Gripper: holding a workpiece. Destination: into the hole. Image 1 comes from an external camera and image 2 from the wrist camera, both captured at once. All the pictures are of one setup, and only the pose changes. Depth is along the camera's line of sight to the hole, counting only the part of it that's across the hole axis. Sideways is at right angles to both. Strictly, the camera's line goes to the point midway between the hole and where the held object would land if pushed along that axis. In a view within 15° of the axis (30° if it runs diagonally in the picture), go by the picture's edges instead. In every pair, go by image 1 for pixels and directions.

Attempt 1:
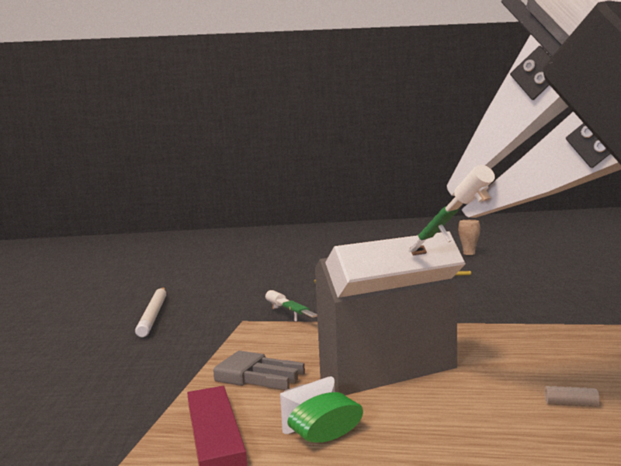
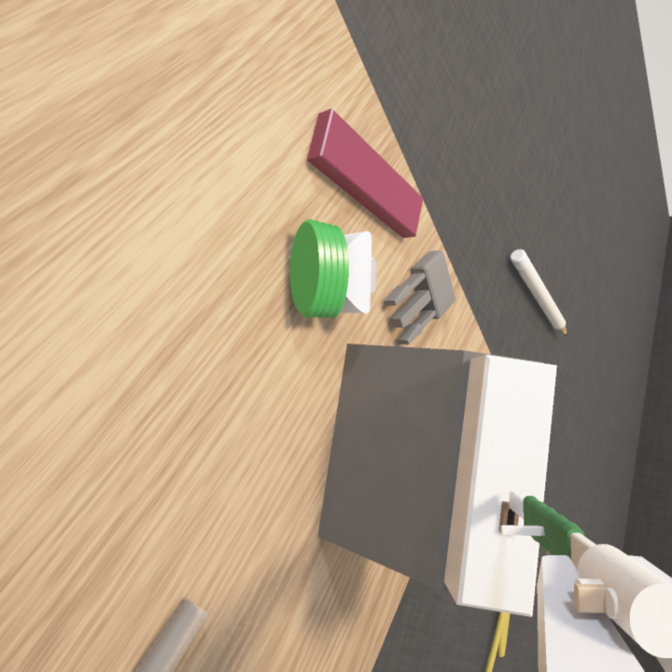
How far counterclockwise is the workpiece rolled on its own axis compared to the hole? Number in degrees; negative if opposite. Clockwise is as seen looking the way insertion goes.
9
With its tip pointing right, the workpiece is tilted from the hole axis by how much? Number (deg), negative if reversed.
-3
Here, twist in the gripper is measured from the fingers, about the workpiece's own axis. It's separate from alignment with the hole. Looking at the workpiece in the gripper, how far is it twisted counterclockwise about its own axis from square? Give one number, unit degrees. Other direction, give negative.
0
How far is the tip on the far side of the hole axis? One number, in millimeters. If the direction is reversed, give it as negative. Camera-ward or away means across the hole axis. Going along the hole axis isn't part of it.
-5.6
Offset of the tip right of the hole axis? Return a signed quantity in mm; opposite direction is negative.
-2.6
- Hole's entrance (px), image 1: (419, 249)
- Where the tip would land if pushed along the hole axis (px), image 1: (410, 252)
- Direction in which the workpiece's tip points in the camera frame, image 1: [-0.31, 0.52, 0.80]

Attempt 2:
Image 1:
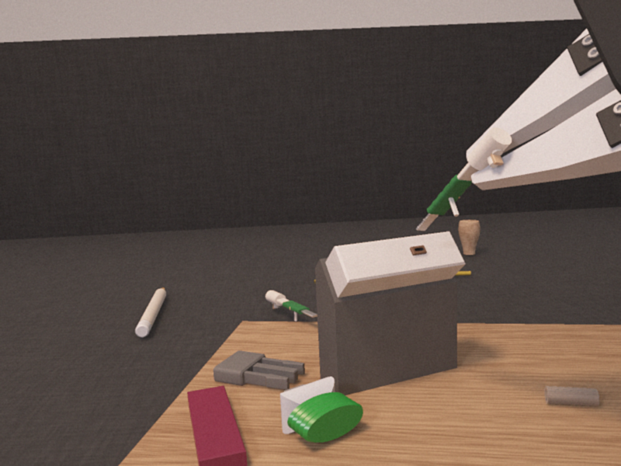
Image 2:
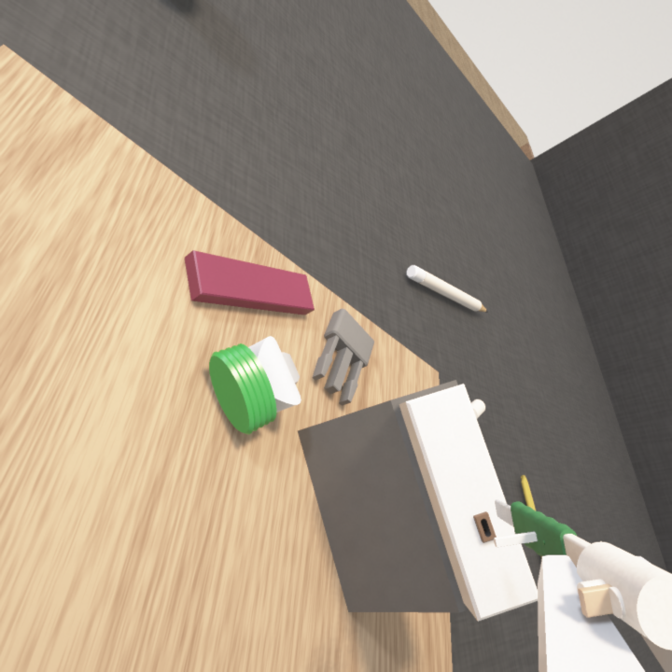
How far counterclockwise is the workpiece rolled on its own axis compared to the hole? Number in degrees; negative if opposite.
-9
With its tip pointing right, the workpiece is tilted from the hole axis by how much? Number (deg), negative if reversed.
-2
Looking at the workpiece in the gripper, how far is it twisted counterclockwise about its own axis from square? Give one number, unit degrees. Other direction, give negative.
8
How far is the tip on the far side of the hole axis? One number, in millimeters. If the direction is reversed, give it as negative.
-8.5
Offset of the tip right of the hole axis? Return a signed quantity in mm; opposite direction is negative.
-6.2
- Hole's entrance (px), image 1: (419, 249)
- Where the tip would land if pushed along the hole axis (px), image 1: (403, 251)
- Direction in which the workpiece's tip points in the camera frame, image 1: [-0.31, 0.55, 0.78]

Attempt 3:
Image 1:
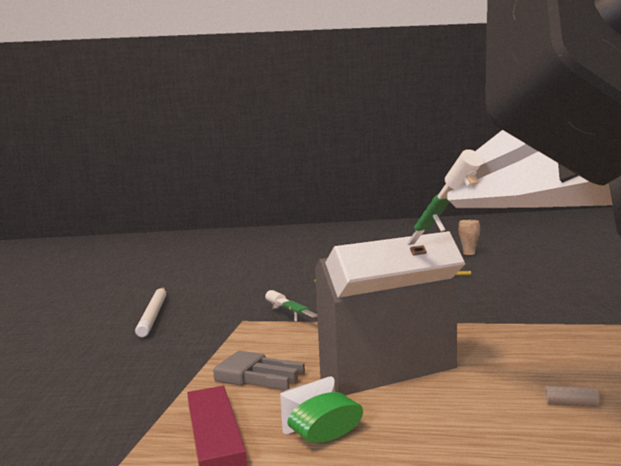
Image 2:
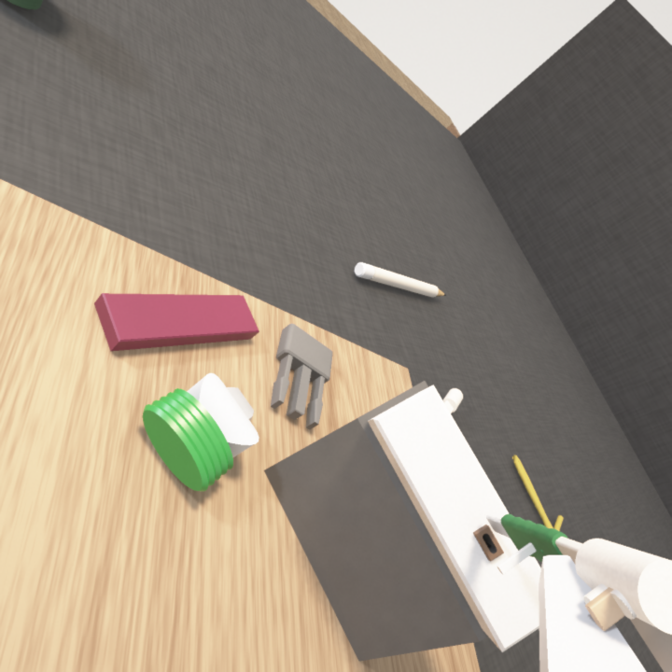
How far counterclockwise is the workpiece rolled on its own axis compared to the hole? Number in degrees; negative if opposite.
2
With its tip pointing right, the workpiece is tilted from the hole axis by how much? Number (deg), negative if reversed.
1
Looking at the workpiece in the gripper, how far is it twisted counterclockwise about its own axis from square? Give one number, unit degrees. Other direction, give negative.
31
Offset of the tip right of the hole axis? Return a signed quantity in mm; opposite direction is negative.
-5.8
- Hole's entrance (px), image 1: (419, 249)
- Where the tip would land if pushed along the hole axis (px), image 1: (409, 245)
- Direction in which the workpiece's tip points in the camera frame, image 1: [-0.25, 0.57, 0.78]

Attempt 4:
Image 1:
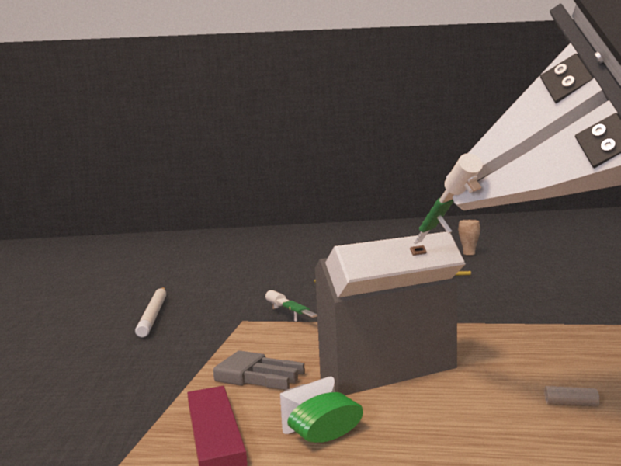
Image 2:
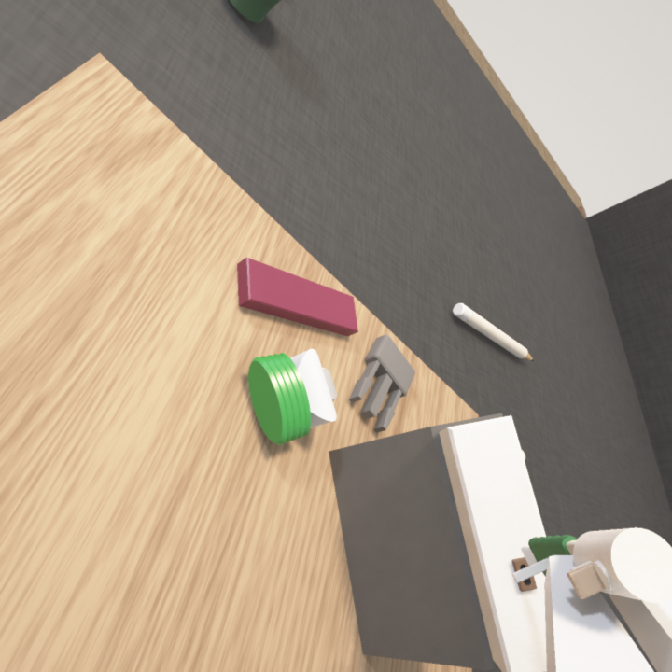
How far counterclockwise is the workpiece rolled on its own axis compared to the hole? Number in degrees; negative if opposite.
12
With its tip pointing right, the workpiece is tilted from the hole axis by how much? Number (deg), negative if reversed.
3
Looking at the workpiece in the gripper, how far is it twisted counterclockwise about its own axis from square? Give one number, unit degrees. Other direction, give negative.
21
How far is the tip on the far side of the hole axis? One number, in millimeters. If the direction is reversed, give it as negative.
-7.2
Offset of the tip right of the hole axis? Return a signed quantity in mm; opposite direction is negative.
-3.1
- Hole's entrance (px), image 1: (419, 249)
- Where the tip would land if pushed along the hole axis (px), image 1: (409, 253)
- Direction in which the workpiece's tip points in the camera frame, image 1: [-0.14, 0.49, 0.86]

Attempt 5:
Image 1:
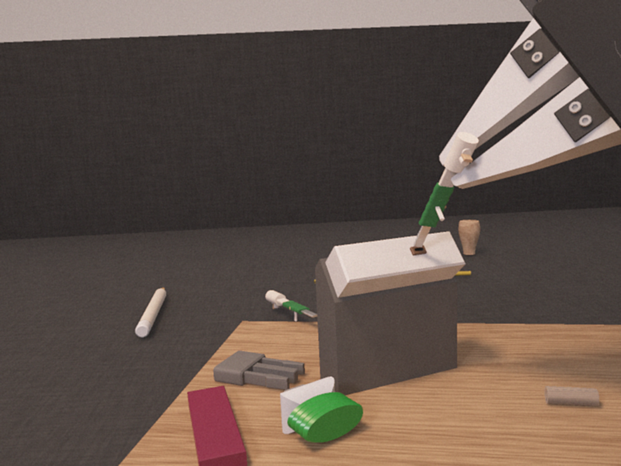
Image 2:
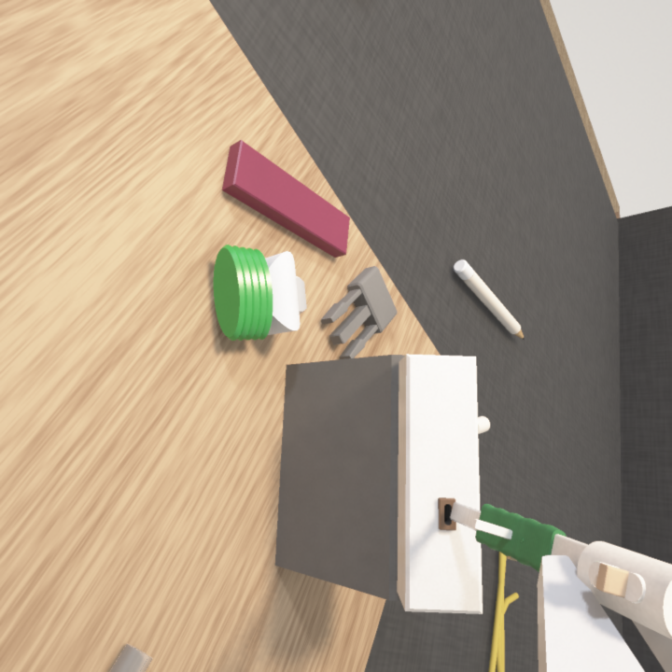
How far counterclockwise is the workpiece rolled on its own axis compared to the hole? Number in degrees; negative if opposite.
-16
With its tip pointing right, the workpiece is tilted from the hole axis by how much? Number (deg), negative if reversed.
11
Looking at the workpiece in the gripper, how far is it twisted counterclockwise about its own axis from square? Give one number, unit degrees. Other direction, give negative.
-18
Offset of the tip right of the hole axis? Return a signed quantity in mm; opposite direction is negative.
-2.0
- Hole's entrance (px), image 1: (419, 249)
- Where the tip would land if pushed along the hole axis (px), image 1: (416, 247)
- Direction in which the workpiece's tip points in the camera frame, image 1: [-0.21, 0.74, 0.63]
